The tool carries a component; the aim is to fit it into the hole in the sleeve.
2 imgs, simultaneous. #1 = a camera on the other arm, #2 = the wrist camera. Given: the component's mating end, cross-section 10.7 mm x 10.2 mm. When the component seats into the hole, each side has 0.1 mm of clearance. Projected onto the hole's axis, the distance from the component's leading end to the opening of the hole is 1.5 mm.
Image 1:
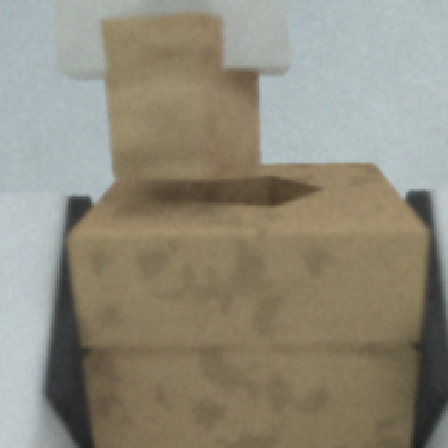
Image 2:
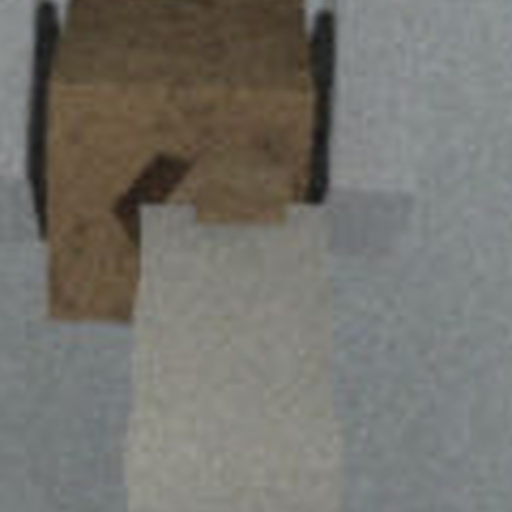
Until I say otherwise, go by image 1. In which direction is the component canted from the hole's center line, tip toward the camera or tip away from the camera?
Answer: Toward
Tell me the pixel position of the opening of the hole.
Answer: (249, 190)
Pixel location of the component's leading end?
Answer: (183, 176)
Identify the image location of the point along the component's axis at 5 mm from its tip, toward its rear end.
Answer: (179, 103)
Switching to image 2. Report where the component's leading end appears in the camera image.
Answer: (231, 196)
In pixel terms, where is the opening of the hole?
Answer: (176, 212)
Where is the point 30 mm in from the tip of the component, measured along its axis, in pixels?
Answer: (232, 403)
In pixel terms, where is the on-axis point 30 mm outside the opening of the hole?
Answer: (167, 363)
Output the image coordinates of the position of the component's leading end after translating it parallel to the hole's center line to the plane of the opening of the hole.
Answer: (231, 190)
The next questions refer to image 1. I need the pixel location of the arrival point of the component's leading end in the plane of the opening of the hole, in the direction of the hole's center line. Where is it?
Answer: (184, 197)
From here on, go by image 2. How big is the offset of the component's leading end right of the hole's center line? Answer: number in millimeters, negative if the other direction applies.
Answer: 4.8
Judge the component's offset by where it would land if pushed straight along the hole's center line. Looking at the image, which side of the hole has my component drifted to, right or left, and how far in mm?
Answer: Right, 4.8 mm
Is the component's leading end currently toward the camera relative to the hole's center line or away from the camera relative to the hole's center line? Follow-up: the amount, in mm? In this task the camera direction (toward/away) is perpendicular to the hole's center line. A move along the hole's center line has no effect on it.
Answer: Toward, 2.2 mm
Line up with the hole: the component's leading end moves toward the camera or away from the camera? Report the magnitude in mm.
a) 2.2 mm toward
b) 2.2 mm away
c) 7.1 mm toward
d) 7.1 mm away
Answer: b
